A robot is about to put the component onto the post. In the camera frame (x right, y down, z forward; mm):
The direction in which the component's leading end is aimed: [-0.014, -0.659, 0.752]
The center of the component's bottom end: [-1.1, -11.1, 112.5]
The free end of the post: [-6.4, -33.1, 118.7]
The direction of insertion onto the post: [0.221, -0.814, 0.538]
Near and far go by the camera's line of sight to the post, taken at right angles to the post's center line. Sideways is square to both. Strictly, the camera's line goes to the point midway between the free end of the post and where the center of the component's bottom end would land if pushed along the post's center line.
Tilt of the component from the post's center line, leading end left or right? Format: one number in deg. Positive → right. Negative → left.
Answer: -9
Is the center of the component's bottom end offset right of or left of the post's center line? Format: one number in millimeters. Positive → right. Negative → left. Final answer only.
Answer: 11
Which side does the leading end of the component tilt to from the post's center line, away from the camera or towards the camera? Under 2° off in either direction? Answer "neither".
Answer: away
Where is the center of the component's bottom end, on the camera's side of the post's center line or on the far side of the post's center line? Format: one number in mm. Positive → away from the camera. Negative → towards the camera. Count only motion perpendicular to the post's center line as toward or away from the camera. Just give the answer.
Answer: 4
